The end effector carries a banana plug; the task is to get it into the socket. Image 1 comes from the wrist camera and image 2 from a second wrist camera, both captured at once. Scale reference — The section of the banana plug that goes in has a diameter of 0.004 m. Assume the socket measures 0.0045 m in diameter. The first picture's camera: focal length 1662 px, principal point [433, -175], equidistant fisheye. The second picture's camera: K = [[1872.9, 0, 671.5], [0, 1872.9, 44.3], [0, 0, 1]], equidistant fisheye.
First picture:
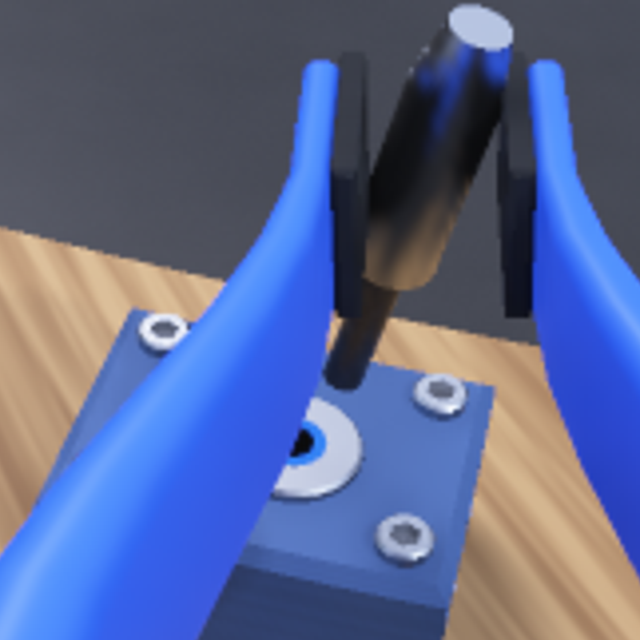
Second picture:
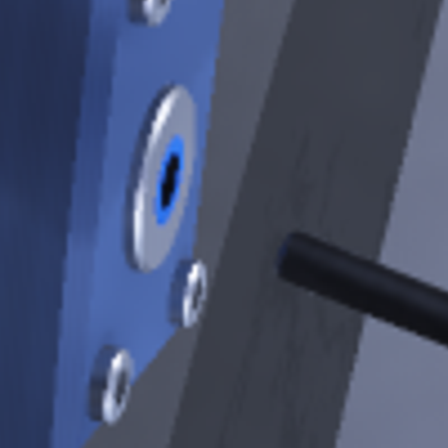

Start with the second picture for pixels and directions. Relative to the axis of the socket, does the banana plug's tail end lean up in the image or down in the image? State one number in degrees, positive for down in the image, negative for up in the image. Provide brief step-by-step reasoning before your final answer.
Tip at [282, 251]
10 mm back along its center line: [403, 301]
If it were straight, that would be at [410, 277]
The difference has a component of 25.3 px down in the image
At about 13.28 px/mm, that's 25.3 / 13.28 = 1.9 mm
Its tail end leans asin(1.9 / 10) = 11° that way, so its tip points up in the image
Final answer: +11
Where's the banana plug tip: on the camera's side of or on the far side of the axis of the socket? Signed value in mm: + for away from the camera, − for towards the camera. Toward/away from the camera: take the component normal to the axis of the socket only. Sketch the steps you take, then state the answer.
The second picture: tip at [282, 251], socket at [169, 180]
The first picture: tip at [341, 379], socket at [292, 441]
Let g be the gap along the axis, d the offset away from the second picture's camera, and s the offset downward in the second picture
s ≈ 3.5 mm
In the second picture it looks 9.4 mm out along the axis: 0.97 g + 0.24 d = 9.4
In the first picture it looks 4.1 mm across the axis (right is positive): 0.49 d + 0.87 s = 4.1
Solving: g = 9.2 mm, d = 2.2 mm
Final answer: +2.2
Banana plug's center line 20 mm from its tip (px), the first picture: [397, 240]
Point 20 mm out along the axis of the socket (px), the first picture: [306, 293]
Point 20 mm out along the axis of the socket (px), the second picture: [427, 232]
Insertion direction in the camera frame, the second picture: [-0.98, -0.18, -0.01]
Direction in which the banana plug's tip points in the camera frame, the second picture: [-0.93, -0.37, 0.02]
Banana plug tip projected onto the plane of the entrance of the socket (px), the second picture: [167, 227]
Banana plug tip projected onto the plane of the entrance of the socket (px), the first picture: [333, 443]
